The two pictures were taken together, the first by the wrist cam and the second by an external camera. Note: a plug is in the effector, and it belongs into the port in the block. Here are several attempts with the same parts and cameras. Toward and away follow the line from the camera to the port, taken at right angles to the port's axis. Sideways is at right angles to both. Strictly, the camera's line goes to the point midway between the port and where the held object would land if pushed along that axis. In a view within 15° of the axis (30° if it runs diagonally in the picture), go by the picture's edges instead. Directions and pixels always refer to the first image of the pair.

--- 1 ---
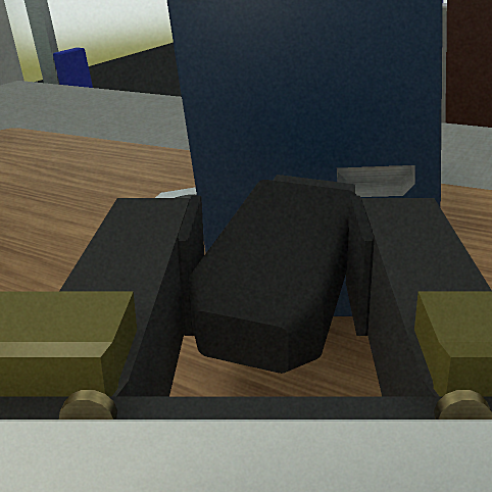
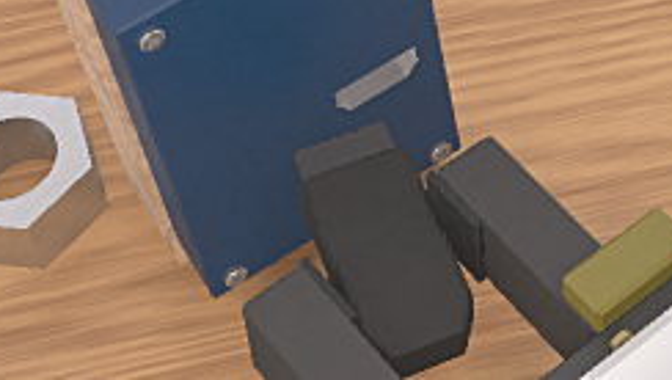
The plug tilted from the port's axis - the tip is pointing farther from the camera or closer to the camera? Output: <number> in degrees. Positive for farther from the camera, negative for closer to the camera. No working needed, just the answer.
-1

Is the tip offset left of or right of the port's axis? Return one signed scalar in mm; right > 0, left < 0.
-14.0

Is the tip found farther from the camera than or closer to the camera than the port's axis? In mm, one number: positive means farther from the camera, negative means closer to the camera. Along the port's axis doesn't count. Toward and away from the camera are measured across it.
-1.7

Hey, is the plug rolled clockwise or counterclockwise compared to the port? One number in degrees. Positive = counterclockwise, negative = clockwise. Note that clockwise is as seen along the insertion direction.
-5

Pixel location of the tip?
(315, 193)

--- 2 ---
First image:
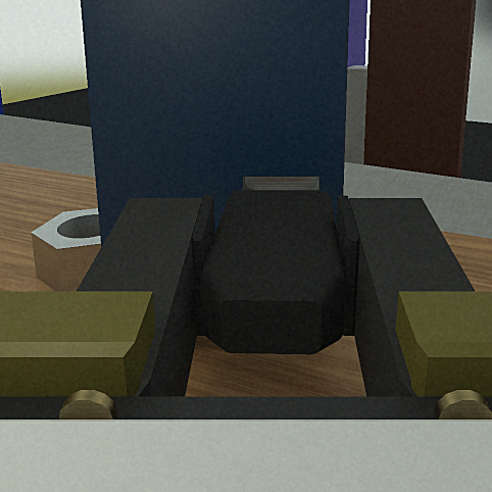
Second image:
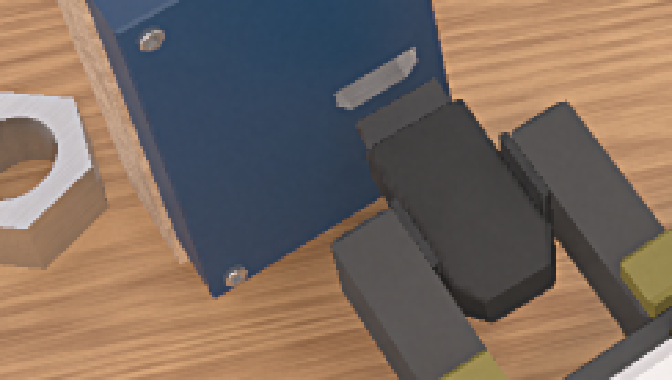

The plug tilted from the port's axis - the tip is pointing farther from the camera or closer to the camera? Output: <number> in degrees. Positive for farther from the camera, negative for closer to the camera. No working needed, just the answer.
1

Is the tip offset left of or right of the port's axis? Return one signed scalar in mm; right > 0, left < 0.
-0.1

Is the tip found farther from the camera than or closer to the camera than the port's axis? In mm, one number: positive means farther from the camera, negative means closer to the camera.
0.1

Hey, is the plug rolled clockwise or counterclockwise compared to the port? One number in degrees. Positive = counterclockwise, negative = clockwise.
1

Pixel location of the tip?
(281, 204)

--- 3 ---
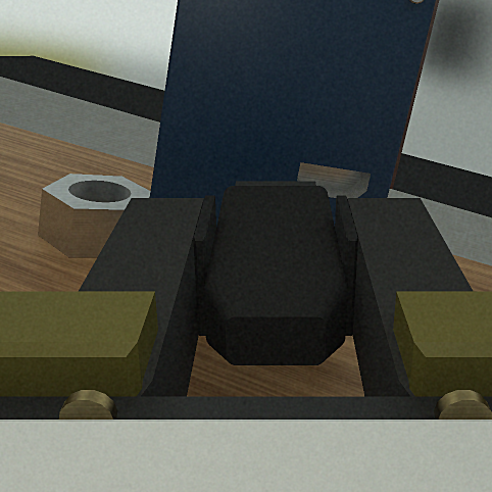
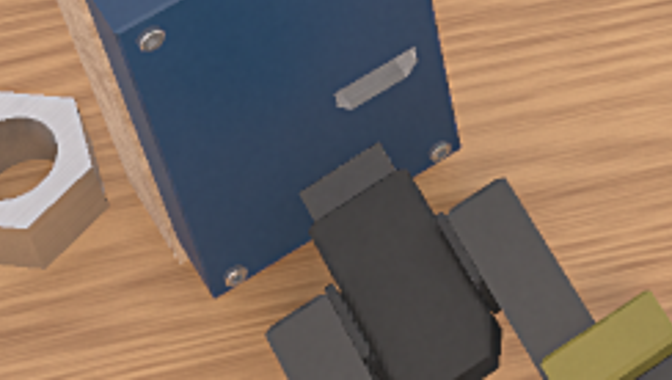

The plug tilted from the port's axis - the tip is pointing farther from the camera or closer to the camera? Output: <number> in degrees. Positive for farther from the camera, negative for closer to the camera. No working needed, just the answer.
-3

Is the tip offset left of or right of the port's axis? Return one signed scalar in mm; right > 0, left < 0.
-13.9

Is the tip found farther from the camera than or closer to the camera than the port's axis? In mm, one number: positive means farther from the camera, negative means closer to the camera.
-7.6

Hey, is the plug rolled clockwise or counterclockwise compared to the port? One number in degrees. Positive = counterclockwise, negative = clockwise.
11

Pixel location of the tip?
(275, 195)

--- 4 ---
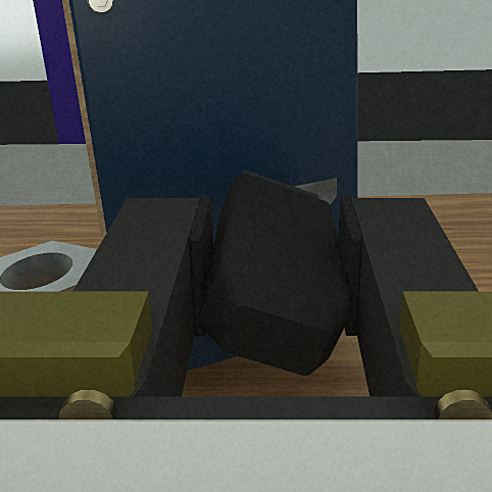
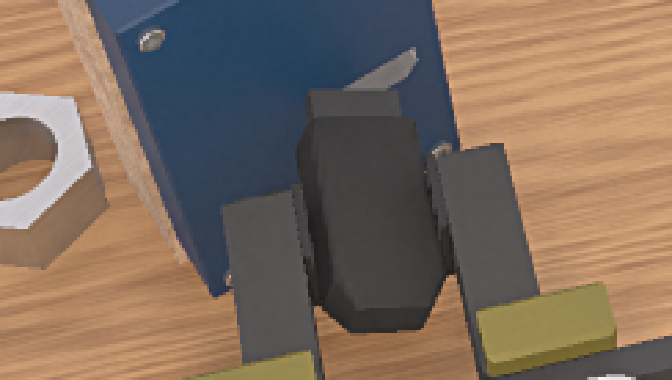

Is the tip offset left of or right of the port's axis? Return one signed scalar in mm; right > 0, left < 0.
-3.8

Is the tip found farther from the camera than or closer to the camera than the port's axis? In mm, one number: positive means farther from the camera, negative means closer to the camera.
-7.9

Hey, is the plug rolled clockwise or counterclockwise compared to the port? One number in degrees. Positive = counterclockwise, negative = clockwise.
-23

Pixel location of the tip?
(275, 195)

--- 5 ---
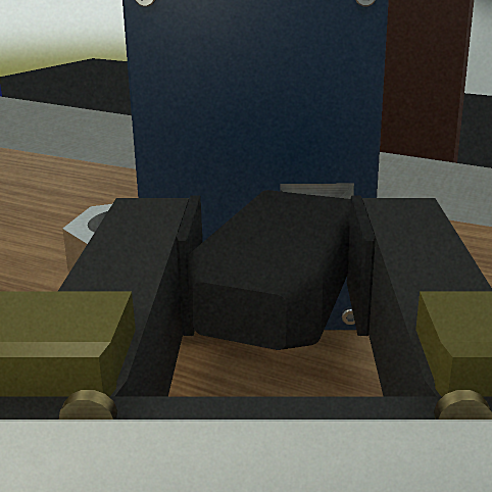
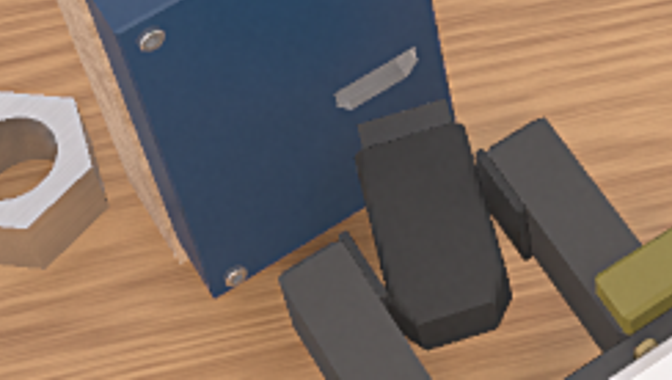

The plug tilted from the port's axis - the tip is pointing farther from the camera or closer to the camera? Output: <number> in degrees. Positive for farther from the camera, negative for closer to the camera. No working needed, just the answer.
10

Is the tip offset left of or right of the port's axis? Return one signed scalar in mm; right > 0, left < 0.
-0.6

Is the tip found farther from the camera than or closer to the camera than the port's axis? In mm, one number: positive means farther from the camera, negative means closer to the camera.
-2.9

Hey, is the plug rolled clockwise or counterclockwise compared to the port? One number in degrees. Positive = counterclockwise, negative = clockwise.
0

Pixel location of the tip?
(316, 210)
